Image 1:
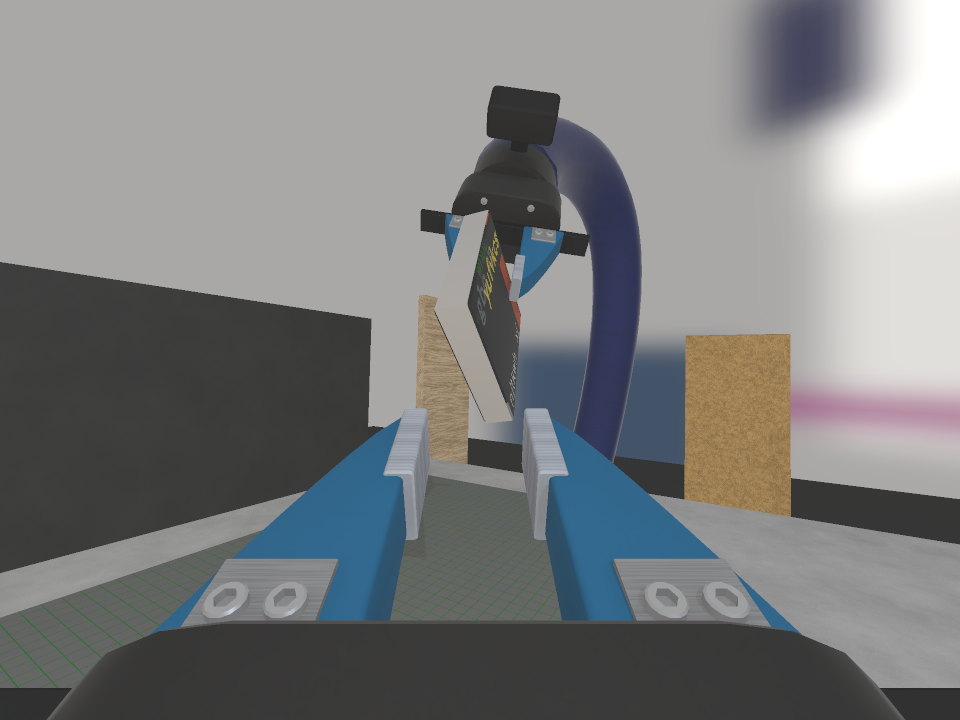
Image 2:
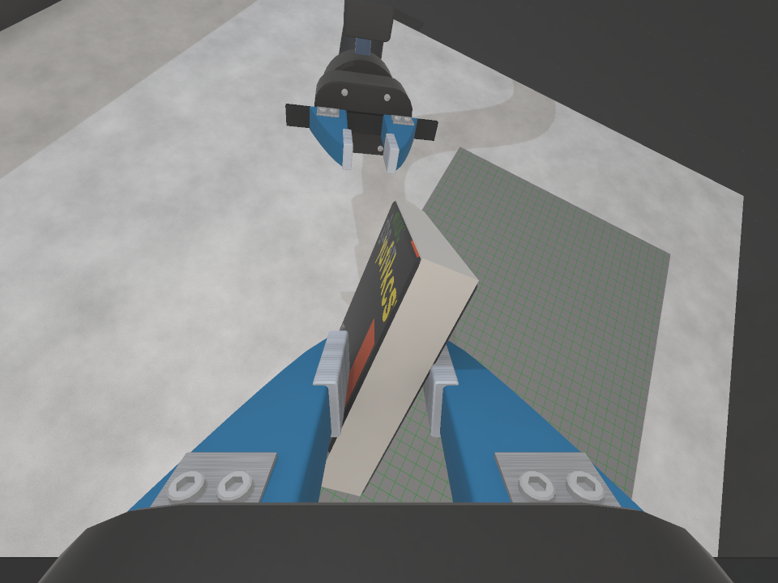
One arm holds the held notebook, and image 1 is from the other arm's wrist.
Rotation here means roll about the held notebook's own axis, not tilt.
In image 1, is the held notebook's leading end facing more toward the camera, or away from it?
toward
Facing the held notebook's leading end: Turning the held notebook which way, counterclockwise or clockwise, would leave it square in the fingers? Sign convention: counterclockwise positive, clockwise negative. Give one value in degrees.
-22.7
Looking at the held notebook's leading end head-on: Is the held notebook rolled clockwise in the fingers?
no
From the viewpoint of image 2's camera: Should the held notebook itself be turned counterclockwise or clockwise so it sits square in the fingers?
counterclockwise
